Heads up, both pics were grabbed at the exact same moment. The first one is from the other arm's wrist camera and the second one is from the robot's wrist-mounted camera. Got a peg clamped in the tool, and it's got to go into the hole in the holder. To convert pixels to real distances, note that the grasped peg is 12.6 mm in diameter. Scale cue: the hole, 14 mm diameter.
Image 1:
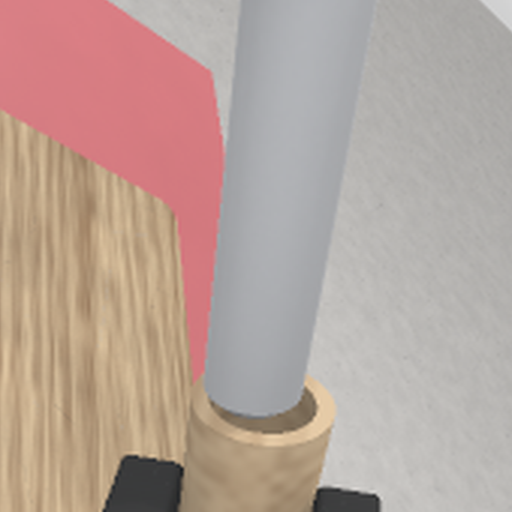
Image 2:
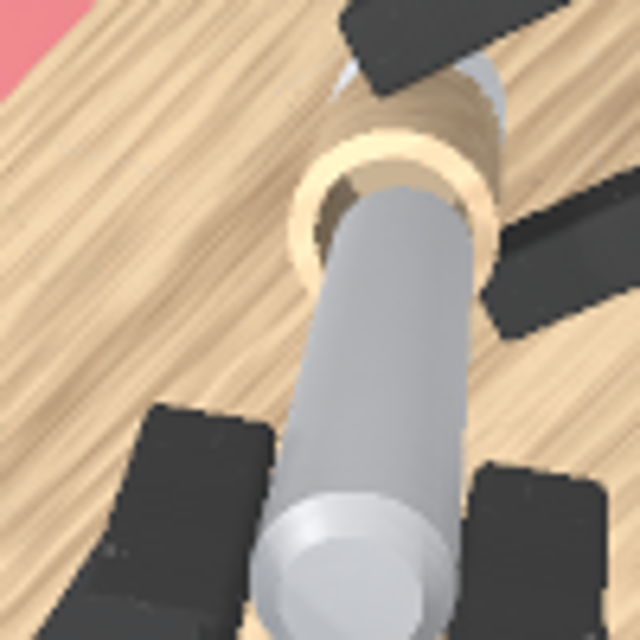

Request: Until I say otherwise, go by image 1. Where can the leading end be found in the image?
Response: (251, 398)
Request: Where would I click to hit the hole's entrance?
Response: (262, 400)
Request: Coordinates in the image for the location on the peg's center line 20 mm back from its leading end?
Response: (271, 253)
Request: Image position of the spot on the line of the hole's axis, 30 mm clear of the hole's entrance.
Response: (302, 166)
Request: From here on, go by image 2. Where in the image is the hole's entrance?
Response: (392, 235)
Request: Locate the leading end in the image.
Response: (403, 249)
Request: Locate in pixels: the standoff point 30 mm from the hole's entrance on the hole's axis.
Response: (366, 359)
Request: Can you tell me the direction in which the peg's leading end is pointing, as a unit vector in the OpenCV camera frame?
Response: [0.12, -0.47, 0.87]
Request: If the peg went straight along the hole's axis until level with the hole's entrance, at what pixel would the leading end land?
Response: (403, 248)
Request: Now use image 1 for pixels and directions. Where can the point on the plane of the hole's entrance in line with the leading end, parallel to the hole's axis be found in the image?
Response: (250, 400)
